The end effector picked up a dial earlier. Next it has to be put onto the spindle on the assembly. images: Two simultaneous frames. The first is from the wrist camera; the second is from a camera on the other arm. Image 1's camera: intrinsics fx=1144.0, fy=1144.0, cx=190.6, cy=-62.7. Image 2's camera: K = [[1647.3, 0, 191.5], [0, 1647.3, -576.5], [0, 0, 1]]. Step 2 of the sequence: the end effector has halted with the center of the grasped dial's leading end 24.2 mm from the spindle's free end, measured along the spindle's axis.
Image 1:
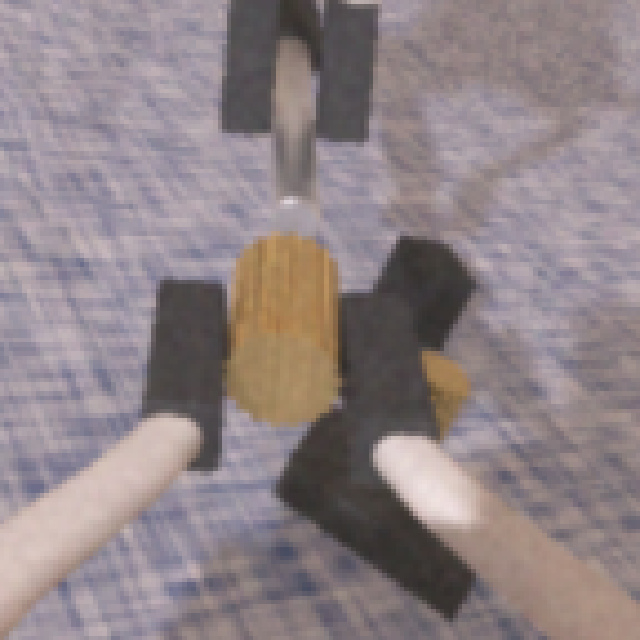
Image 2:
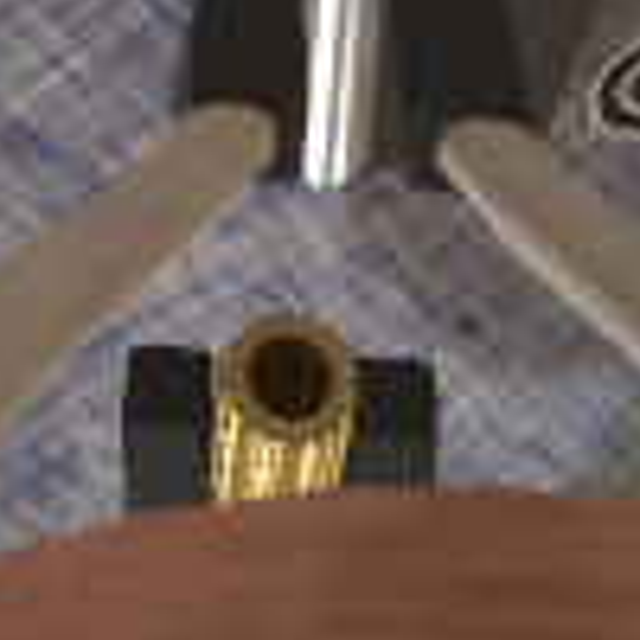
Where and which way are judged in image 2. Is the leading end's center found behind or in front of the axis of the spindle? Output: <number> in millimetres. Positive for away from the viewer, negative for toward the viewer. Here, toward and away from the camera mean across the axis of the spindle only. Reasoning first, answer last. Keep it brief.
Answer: Image 2: leading end at [289, 377], spindle at [324, 152]
Image 1: leading end at [286, 275], spindle at [295, 223]
Let g be the gap along the axis, d the offset away from image 2's camera, and s the offset to the right in image 2
s ≈ -1.6 mm
In image 2 it looks 21.1 mm out along the axis: 0.65 g - 0.76 d - 0.01 s = 21.1
In image 1 it looks 6.7 mm out along the axis: 0.52 g + 0.85 d + 0.02 s = 6.7
Solving: g = 24.3 mm, d = -7.0 mm
=> -7.0

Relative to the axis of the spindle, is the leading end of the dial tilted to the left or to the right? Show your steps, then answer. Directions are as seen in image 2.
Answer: Leading end at [289, 377]
10 mm back along its center line: [280, 432]
If it were straight, that would be at [284, 439]
The difference has a component of 4.8 px to the left
At about 9.74 px/mm, that's 4.8 / 9.74 = 0.5 mm
Its rear end leans asin(0.5 / 10) = 3° that way, so its leading end points to the right
=> Right

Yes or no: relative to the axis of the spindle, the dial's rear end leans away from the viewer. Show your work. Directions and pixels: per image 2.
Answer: Leading end at [289, 377]
10 mm back along its center line: [280, 432]
If it were straight, that would be at [284, 439]
The difference has a component of 6.4 px away from the viewer
At about 9.48 px/mm, that's 6.4 / 9.48 = 0.7 mm
Its rear end leans asin(0.7 / 10) = 4° that way, so its leading end points toward the viewer
=> Yes

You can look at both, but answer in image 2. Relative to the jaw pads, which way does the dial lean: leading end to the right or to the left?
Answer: Right
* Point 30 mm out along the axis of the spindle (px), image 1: [299, 348]
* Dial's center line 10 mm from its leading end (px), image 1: [283, 327]
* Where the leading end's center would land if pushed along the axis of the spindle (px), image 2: [303, 210]
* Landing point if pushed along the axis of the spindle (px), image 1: [284, 183]

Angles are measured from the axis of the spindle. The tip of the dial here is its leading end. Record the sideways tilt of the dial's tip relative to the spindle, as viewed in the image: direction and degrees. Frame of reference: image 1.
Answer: Right, 3°

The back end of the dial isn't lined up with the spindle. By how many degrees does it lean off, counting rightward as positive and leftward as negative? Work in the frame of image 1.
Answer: -3°
